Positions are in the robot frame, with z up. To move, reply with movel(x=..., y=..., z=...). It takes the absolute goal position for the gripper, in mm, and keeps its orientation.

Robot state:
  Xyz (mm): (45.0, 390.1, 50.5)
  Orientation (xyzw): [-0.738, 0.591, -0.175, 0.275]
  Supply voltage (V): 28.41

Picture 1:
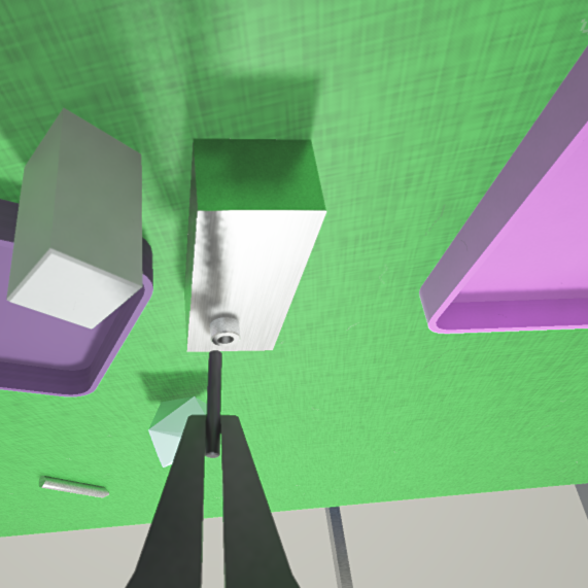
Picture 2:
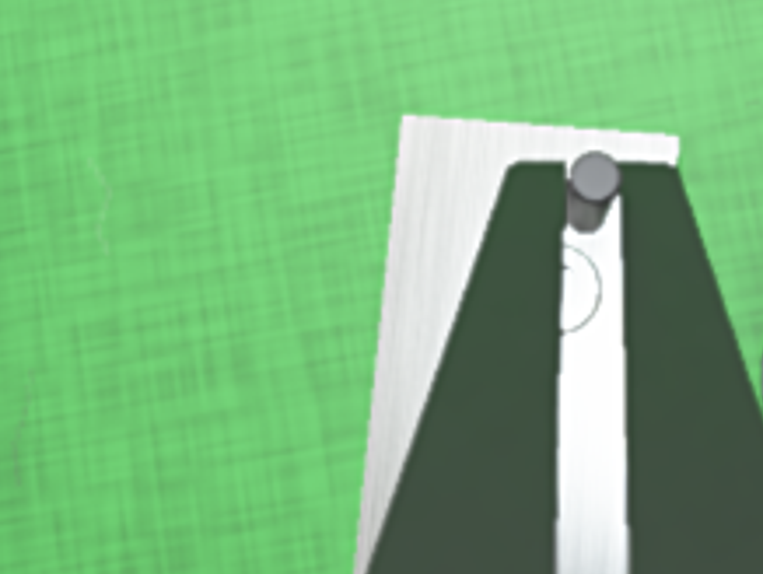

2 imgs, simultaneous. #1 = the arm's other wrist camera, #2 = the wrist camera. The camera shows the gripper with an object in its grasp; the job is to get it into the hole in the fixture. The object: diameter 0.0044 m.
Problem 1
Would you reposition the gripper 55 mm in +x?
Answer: movel(x=100.0, y=390.1, z=50.5)
